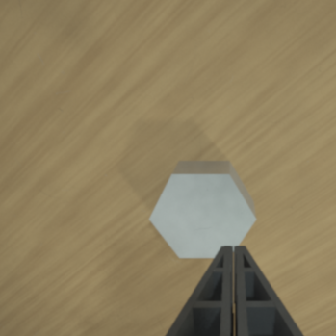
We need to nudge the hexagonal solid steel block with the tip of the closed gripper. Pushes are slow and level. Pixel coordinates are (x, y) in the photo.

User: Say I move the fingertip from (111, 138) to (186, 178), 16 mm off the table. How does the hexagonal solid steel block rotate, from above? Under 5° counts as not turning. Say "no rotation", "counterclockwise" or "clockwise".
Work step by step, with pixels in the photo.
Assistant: In the photo, it goes mostly right.
The center of mass is at (204, 209).
The push's line passes above the center of mass.
Pushing right, above the center of mass, turns it clockwise.
Answer: clockwise
